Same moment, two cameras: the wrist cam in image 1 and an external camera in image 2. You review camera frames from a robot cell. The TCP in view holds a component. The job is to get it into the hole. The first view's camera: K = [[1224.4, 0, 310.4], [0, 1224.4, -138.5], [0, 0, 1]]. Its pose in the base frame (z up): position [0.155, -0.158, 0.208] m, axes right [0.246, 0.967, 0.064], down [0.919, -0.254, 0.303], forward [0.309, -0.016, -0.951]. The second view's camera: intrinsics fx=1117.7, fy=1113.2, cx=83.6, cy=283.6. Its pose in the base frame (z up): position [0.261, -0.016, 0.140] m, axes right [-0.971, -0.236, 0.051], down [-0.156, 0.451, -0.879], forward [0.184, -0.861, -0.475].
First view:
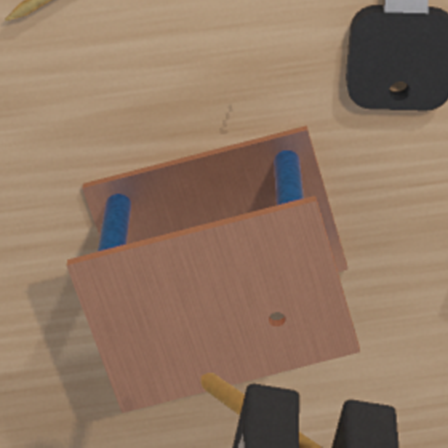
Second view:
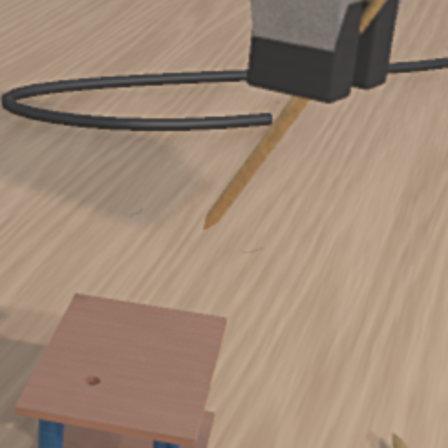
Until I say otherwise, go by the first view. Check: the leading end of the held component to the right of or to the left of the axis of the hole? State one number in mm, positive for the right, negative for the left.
-12
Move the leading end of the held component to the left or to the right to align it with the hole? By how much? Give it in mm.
Right, 12 mm
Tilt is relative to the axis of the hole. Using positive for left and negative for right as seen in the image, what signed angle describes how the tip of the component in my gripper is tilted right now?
17.6°
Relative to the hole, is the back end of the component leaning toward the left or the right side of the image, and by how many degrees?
Toward the right side, 17.6 degrees
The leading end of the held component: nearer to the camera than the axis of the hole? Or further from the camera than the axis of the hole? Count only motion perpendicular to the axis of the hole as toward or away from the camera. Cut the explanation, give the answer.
Nearer
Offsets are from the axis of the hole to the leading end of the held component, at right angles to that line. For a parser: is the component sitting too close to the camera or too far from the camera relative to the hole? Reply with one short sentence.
It is too close to the camera.
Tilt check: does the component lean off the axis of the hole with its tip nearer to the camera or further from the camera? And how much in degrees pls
Further, 28.8°
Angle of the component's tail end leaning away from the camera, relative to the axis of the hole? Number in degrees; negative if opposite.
-28.8
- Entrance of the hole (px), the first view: [277, 319]
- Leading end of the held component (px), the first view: [202, 376]
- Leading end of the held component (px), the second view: [204, 229]
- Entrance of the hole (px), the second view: [92, 380]
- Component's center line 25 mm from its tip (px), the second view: [266, 145]
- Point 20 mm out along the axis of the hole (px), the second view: [98, 286]
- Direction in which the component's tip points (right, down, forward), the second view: [-0.31, 0.49, 0.81]
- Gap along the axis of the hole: 30 mm
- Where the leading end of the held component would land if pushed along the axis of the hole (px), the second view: [187, 372]
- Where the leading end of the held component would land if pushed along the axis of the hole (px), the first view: [205, 253]
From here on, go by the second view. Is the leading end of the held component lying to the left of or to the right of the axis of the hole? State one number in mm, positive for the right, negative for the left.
+18
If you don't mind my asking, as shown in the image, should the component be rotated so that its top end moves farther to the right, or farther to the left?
Its top end should move 17.9° farther to the left.
